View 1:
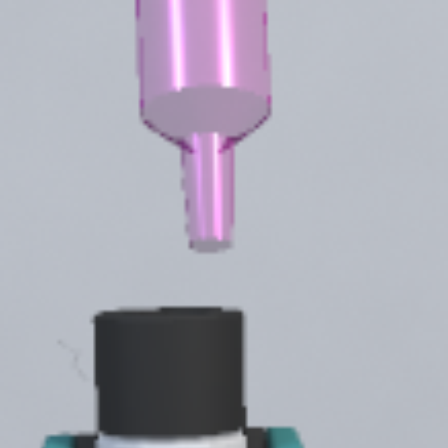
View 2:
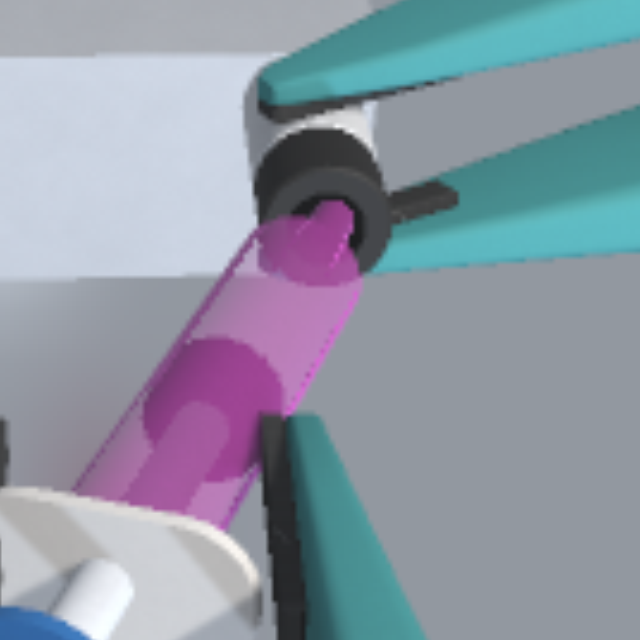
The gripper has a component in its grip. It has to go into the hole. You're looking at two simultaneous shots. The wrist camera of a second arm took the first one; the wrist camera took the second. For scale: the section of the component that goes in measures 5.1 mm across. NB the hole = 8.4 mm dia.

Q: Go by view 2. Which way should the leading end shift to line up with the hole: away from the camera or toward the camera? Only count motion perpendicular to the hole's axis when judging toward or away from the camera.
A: Away
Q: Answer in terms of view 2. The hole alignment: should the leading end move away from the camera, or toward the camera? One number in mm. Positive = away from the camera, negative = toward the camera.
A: 4
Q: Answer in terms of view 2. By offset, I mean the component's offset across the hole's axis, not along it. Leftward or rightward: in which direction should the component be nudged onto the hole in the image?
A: Leftward
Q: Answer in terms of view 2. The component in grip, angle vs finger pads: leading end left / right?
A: Right
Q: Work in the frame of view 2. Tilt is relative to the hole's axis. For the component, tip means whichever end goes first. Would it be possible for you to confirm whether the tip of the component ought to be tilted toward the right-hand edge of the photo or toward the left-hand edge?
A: It ought to be tilted toward the left-hand edge.
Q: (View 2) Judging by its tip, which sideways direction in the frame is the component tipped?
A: Right
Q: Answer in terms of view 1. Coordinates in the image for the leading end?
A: (211, 245)
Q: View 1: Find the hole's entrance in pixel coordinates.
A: (168, 311)
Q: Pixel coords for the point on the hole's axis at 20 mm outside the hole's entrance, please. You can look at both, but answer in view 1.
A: (163, 88)
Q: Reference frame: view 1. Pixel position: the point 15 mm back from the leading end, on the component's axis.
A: (204, 91)
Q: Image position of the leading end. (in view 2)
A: (334, 218)
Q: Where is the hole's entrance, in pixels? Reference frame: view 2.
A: (326, 229)
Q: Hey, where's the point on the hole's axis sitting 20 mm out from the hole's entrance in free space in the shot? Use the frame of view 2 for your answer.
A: (344, 319)
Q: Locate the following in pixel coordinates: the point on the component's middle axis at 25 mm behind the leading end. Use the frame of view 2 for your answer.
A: (261, 334)
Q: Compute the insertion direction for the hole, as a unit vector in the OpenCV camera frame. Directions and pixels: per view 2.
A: [-0.03, -0.55, 0.84]
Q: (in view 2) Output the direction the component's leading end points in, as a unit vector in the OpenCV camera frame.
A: [0.33, -0.53, 0.78]
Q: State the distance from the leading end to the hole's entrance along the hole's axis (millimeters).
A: 6
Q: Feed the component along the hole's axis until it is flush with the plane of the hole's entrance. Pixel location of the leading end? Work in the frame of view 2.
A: (329, 193)
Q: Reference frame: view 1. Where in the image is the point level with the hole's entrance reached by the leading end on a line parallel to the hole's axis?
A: (212, 310)
